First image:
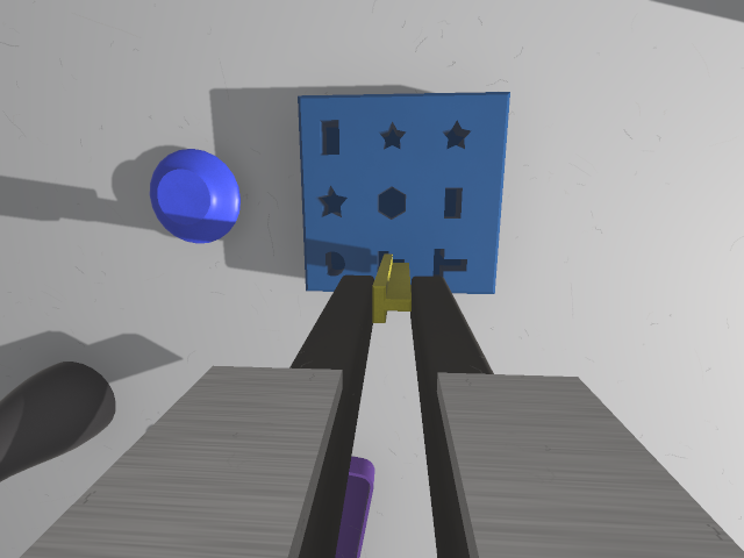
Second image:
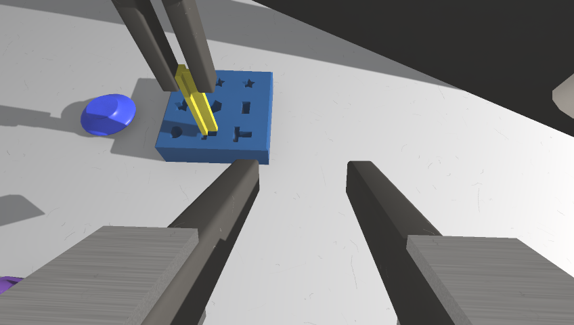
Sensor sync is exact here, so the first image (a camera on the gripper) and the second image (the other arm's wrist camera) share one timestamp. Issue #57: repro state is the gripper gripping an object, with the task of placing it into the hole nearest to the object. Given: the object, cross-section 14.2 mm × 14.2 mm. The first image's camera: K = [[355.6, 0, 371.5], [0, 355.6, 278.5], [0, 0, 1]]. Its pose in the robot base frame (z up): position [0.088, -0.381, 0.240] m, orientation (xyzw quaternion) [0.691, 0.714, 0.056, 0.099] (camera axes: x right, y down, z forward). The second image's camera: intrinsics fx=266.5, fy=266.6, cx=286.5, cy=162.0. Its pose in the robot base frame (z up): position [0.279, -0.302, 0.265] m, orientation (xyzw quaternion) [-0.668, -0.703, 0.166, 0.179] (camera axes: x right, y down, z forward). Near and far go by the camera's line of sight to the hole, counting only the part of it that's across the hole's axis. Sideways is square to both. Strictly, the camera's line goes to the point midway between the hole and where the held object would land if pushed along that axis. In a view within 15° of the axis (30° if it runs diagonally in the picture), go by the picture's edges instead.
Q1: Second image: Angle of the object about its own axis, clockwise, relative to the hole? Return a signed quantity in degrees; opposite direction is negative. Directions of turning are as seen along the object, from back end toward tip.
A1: 0
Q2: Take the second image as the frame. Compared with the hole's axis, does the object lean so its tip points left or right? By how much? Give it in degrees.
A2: right, 1°
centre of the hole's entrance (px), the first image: [390, 264]
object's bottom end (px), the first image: [396, 266]
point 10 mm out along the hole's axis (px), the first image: [390, 267]
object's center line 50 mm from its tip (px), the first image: [394, 287]
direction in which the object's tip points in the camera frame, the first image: [0.09, -0.22, 0.97]
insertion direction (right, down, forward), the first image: [0.06, -0.22, 0.97]
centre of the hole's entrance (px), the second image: [208, 133]
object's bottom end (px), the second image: [210, 129]
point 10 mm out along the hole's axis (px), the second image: [206, 127]
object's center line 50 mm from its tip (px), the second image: [196, 95]
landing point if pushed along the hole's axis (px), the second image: [212, 133]
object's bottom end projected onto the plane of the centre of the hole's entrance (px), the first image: [396, 264]
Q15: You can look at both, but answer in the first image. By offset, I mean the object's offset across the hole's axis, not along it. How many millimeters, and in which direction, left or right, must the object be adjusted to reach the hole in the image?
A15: 3.3 mm, left
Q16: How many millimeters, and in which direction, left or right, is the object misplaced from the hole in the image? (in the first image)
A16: 3.3 mm, right
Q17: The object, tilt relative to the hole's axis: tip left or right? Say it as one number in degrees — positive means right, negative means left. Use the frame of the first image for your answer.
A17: 1
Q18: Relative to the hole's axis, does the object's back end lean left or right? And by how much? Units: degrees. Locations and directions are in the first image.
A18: left, 1°
